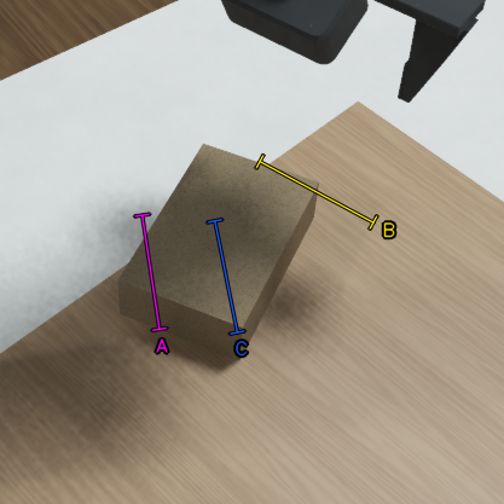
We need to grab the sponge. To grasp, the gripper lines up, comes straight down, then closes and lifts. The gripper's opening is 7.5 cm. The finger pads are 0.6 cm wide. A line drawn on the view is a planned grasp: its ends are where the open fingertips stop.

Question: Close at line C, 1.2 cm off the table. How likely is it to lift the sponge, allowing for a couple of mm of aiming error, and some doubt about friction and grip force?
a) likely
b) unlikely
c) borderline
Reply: b
